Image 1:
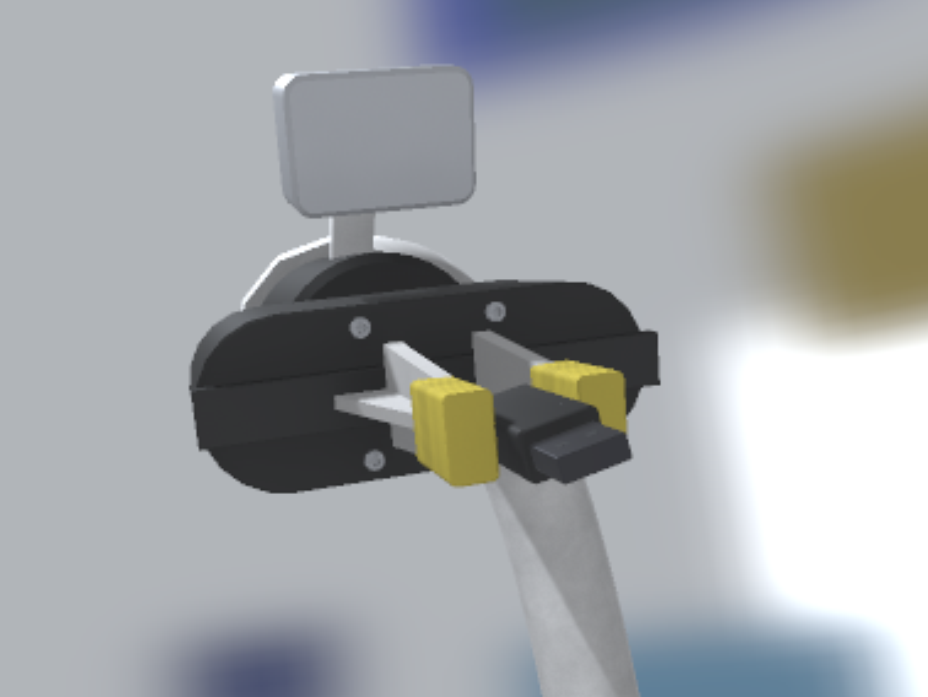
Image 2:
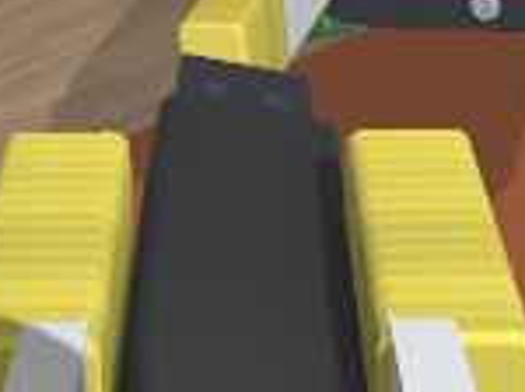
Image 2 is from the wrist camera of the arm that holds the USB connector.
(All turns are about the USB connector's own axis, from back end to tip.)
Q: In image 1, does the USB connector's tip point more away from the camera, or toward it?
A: Toward
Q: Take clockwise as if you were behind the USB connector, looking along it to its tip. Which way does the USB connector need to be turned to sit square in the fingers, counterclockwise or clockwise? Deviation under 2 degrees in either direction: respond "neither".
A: Counterclockwise
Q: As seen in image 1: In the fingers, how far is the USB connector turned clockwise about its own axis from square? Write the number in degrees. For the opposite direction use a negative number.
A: -12
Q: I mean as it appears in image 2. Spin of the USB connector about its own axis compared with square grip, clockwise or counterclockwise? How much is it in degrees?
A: 12 degrees clockwise
